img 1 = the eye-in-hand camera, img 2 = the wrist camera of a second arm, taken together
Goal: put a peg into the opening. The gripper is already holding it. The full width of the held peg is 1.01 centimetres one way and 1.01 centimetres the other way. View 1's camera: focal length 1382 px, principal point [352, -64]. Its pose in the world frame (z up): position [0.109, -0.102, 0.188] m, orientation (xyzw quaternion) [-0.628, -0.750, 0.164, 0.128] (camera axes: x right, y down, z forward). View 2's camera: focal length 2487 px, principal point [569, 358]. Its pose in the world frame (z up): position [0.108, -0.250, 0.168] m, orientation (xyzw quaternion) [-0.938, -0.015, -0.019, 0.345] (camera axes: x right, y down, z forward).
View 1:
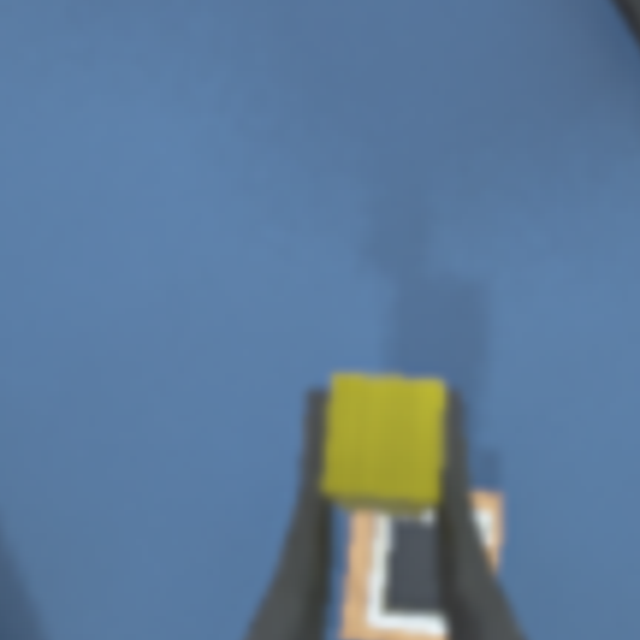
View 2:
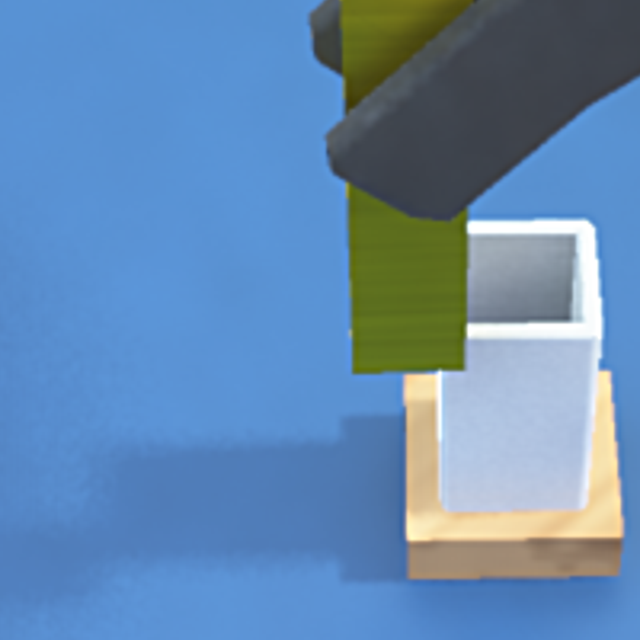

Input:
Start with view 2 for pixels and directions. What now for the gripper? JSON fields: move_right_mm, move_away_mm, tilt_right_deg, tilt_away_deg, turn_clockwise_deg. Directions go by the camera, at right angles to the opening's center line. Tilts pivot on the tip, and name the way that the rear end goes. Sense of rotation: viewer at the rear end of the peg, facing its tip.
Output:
{"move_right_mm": 10.3, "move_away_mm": 7.3, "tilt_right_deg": 0, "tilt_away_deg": 0, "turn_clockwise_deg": 2}

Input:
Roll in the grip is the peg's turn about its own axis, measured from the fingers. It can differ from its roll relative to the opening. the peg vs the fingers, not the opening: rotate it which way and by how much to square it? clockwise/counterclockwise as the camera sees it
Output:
counterclockwise, 4°

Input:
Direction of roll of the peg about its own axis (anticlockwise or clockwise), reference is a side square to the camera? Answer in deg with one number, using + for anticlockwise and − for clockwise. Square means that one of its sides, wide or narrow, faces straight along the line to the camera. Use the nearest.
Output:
2
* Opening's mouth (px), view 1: [430, 567]
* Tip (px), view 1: [384, 471]
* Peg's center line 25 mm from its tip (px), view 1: [384, 460]
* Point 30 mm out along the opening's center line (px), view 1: [441, 571]
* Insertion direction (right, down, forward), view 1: [0.01, 0.41, 0.91]
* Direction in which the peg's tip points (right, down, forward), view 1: [0.02, 0.41, 0.91]
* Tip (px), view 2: [406, 329]
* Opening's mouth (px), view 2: [519, 275]
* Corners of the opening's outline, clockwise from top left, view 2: [457, 231], [577, 230], [584, 320], [460, 322]
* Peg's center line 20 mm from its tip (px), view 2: [405, 176]
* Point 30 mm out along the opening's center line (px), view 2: [531, 35]
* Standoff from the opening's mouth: 0.4 mm
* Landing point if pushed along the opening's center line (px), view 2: [406, 332]
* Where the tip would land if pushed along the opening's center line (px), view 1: [384, 472]

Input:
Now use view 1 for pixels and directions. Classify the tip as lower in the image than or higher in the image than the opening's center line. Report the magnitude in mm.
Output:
Higher, 11.3 mm
